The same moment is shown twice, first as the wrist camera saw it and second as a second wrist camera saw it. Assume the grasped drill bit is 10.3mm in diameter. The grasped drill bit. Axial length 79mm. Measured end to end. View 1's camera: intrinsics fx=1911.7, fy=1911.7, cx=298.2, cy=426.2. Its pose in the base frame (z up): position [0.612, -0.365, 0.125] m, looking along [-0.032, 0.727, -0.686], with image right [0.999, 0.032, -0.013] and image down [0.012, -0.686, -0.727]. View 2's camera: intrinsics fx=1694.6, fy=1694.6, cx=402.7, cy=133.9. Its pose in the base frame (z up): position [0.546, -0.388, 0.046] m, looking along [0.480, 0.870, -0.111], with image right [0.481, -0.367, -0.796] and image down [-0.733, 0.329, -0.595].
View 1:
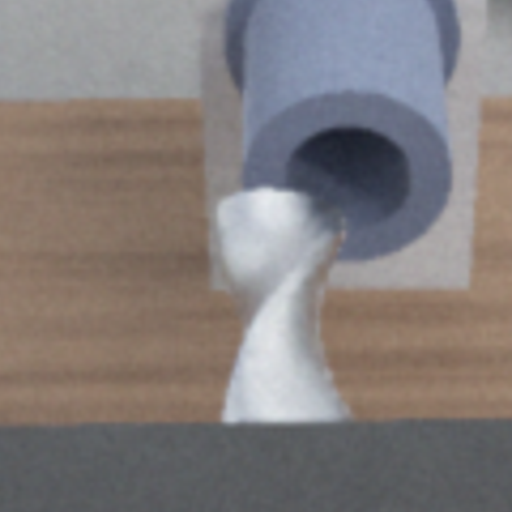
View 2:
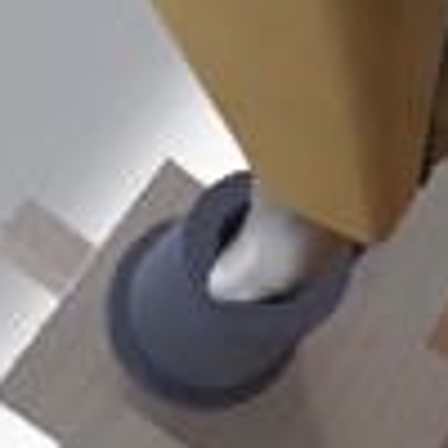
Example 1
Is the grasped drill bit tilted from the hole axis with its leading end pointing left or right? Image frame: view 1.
Left

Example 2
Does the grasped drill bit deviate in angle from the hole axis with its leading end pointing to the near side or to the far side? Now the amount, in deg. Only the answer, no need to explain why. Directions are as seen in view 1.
Far side, 0.3°

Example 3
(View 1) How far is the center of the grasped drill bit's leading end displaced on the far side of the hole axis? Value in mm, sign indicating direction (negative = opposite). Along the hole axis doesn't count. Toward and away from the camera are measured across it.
-2

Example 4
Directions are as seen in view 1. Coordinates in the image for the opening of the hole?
(347, 180)

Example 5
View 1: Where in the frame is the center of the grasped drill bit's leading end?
(281, 215)

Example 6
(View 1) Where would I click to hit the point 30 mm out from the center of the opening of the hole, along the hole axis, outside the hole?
(357, 429)

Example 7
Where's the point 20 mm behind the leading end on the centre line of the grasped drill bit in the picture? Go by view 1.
(292, 382)

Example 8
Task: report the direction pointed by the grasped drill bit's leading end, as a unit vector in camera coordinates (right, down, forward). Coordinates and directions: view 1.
[-0.04, -0.68, 0.73]

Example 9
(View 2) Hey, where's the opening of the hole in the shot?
(269, 250)

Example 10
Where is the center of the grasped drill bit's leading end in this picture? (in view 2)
(248, 262)

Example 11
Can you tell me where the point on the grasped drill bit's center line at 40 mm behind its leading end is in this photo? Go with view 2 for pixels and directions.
(425, 84)

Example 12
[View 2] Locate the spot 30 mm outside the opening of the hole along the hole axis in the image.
(384, 143)

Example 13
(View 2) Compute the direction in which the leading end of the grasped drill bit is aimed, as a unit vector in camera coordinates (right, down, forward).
[-0.40, 0.39, 0.83]

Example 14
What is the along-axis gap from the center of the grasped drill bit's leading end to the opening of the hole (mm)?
7 mm

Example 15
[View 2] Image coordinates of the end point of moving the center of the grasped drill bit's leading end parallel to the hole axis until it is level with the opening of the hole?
(226, 283)

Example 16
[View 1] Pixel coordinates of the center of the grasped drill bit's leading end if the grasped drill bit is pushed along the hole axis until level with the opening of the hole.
(281, 164)

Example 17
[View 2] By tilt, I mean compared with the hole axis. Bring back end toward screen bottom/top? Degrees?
Toward screen bottom, 2.1°

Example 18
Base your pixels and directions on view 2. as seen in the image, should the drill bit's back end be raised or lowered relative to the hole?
it should be lowered.
